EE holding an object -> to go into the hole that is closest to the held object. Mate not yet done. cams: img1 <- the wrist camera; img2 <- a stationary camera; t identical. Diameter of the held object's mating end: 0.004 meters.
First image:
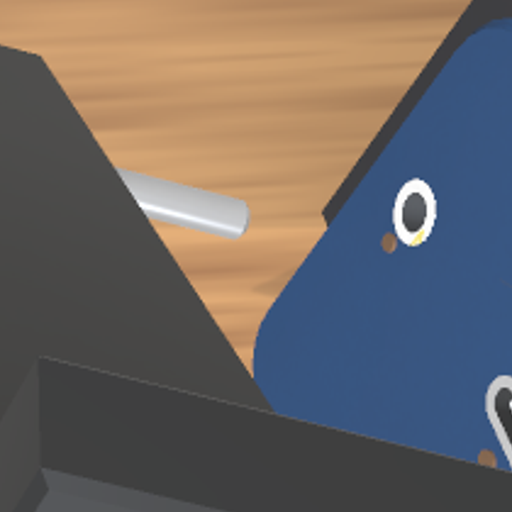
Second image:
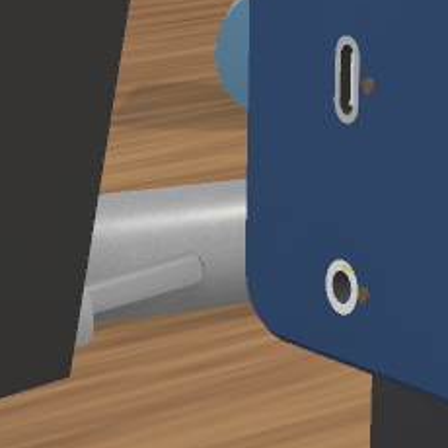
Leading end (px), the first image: [244, 221]
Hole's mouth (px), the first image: [414, 212]
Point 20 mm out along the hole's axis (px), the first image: [241, 186]
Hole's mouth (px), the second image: [341, 287]
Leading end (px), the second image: [197, 265]
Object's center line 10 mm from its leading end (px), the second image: [127, 286]
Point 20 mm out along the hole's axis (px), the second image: [207, 304]
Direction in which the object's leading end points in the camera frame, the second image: [0.79, -0.27, 0.55]
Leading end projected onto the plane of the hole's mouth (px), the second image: [341, 247]
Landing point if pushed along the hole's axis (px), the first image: [433, 248]

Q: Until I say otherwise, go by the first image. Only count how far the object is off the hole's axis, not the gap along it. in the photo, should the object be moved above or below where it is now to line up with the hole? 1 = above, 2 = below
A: 1

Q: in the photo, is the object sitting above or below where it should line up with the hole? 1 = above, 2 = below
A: 2

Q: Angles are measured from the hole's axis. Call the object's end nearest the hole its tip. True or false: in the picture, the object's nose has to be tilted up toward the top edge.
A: True

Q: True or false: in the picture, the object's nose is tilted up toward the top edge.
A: False

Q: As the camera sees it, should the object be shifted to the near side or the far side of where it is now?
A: the far side

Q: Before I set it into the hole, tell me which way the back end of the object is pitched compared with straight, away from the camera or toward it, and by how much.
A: Away from the camera by 6°

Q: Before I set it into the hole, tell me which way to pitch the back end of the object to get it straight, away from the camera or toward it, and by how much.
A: Toward the camera by 6°

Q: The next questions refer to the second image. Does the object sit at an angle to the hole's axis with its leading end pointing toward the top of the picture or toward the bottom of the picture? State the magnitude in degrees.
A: Up, 9°

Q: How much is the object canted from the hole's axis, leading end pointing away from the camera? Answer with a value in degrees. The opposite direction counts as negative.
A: -2

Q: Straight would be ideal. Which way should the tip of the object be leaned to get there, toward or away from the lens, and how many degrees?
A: Away from the lens, 2°
